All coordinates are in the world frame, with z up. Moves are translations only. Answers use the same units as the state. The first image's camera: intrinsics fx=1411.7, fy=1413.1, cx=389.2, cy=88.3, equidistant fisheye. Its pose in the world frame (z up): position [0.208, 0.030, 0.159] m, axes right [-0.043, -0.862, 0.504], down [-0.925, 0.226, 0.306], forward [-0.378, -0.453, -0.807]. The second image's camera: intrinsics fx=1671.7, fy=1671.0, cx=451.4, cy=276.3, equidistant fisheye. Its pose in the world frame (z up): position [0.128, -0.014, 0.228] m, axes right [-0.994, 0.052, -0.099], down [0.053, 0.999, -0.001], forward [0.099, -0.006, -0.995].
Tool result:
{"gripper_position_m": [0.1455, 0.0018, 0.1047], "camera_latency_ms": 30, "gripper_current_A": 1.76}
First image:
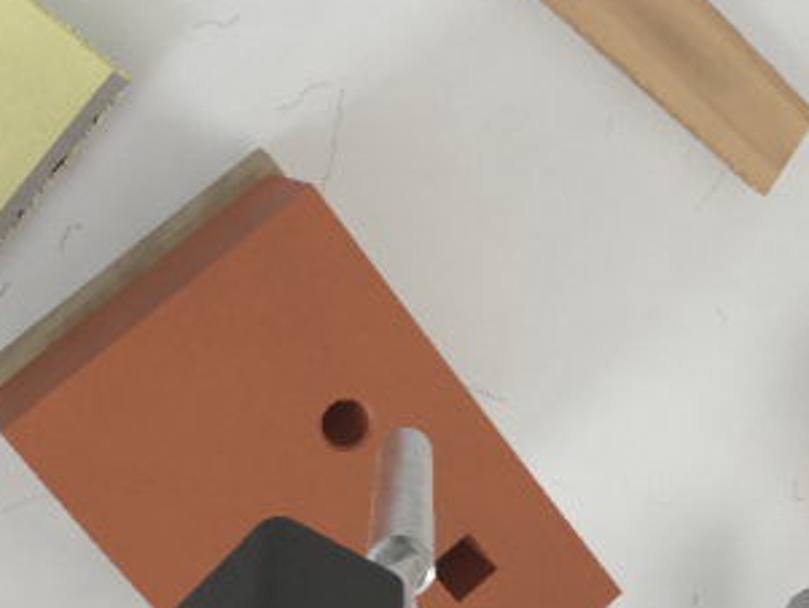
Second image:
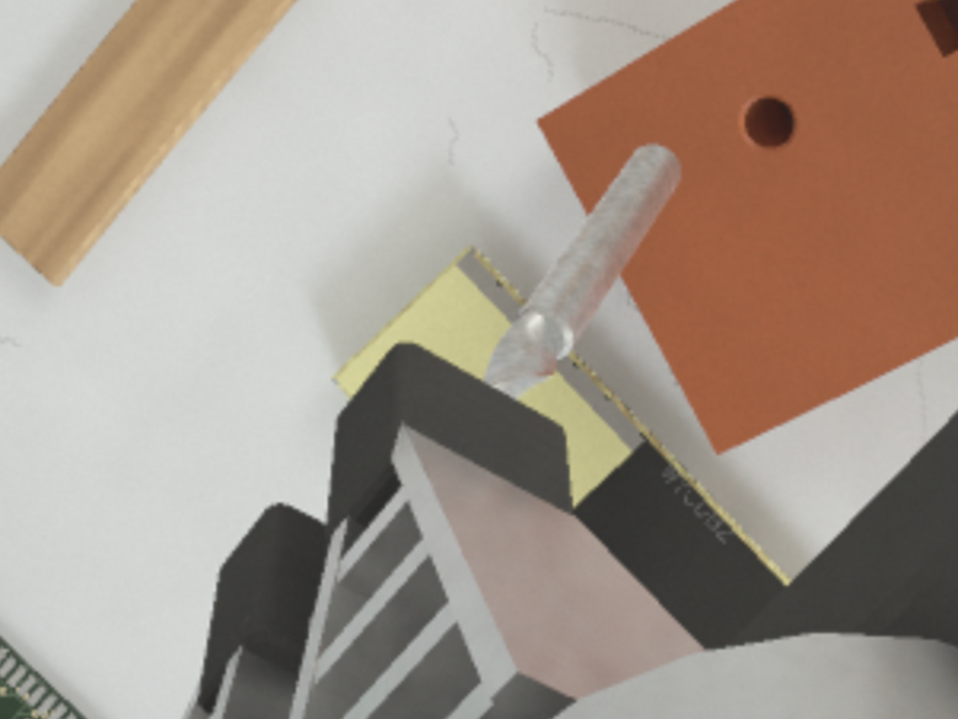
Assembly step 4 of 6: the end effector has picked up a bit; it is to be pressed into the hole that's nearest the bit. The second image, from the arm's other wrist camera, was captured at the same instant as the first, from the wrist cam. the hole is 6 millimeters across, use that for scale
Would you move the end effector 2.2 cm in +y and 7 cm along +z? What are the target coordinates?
[0.1455, 0.0238, 0.1747]
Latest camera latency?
30 ms
